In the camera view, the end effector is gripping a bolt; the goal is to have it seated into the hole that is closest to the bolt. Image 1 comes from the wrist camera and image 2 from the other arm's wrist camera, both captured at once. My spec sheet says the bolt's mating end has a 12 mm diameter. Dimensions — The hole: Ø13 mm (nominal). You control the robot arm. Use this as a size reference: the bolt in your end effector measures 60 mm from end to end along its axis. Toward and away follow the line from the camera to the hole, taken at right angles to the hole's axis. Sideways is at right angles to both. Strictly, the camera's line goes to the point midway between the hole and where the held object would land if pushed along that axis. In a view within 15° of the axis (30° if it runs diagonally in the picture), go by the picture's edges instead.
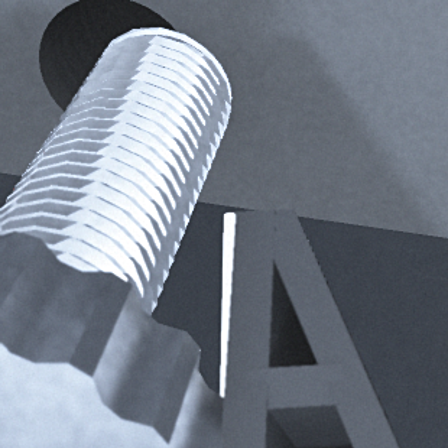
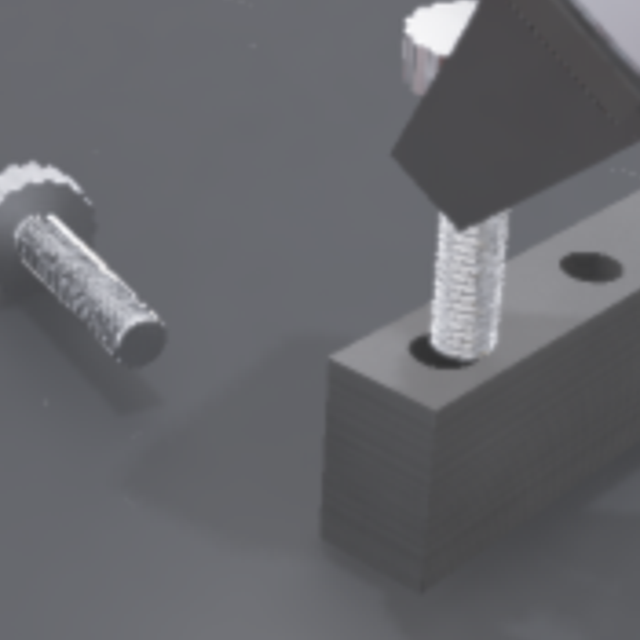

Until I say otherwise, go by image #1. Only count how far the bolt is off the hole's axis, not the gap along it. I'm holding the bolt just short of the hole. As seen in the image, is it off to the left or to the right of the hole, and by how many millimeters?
To the right, 4.1 mm
